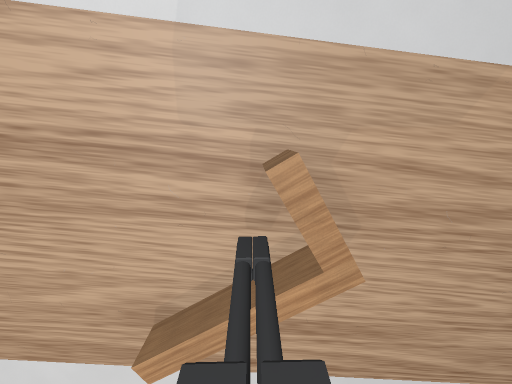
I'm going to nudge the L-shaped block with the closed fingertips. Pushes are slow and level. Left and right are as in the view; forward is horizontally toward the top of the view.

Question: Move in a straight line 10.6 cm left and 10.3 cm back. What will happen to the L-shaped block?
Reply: It slides along with almost no turn.

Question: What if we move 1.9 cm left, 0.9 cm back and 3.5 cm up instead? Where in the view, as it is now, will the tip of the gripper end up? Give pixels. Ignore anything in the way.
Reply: (207, 311)

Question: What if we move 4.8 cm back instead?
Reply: (253, 314)
